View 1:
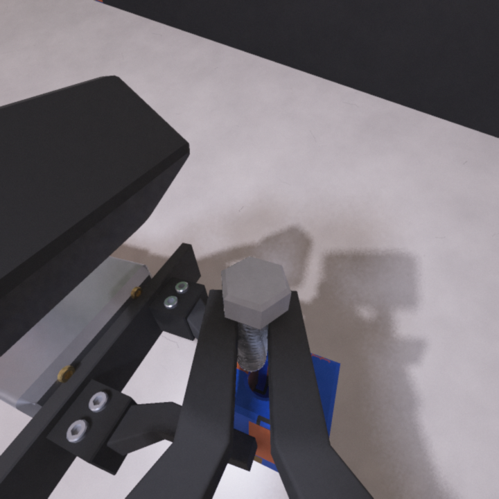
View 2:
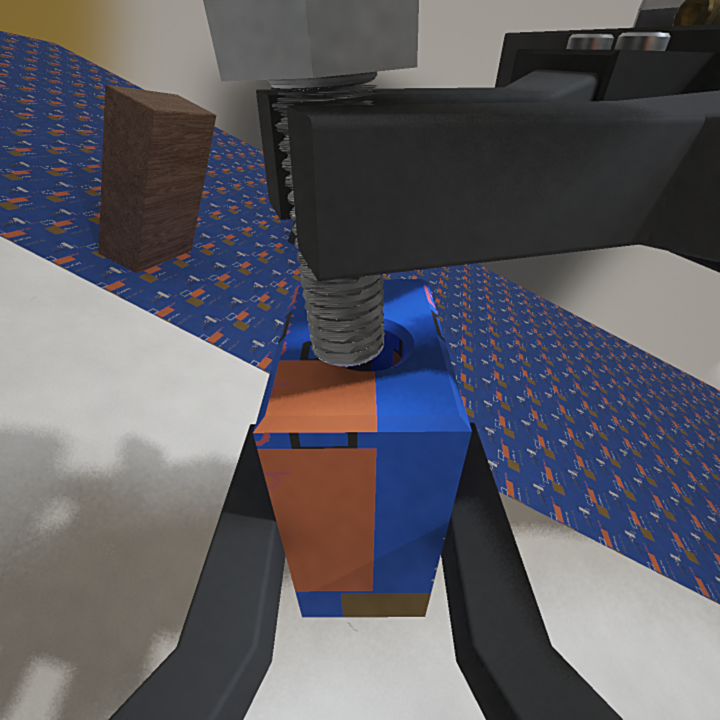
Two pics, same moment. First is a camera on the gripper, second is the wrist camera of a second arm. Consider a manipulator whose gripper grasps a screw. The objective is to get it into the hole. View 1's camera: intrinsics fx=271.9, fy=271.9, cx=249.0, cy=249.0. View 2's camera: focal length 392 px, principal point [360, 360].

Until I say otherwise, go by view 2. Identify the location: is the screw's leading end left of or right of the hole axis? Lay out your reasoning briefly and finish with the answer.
Tip at [348, 345], hole at [367, 341]
Gap along the axis ≈ 3.0 mm
Pushed straight in, it lands at [349, 366]
Its miss has a component of 18.2 px left
Scale that way ≈ 8.47 px/mm
Offset = 18.2 / 8.47 = 2.1 mm
Answer: Left
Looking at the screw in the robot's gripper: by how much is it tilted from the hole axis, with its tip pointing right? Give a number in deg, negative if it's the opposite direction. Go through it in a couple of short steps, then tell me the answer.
Tip at [348, 345]
20 mm back along its center line: [328, 135]
If it were straight, that would be at [341, 134]
The difference has a component of 12.9 px left
At about 13.03 px/mm, that's 12.9 / 13.03 = 1.0 mm
Its tail end leans asin(1.0 / 20) = 3° that way, so its tip points right
Answer: 3
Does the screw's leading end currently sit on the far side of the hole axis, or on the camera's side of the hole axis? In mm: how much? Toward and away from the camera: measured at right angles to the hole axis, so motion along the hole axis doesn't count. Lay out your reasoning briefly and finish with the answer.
View 2: tip at [348, 345], hole at [367, 341]
View 1: tip at [251, 357], hole at [265, 376]
Let g be the gap along the axis, d the offset away from view 2's camera, and s the offset to the right in view 2
s ≈ -2.2 mm
In view 2 it looks -0.4 mm out along the axis: 0.81 g + 0.58 d + 0.02 s = -0.4
In view 1 it looks -4.3 mm across the axis (right is positive): 0.98 d - 0.2 s = -4.3
Solving: g = 3.0 mm, d = -4.8 mm
Answer: 4.8 mm to the camera's side
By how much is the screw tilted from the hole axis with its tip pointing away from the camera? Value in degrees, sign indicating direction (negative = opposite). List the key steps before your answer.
If it were straight, the screw would be seen about 54° from end-on
It's seen about 54° from end-on
Its tail end leans 54 - 54 = 0°
Answer: 0
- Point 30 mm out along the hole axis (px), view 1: [273, 310]
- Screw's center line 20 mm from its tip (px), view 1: [253, 310]
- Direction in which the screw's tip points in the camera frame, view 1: [-0.02, 0.76, 0.65]
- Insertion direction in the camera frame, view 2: [0.01, 0.78, 0.62]
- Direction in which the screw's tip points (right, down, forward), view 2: [0.06, 0.78, 0.62]
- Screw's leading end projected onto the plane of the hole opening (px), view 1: [251, 362]
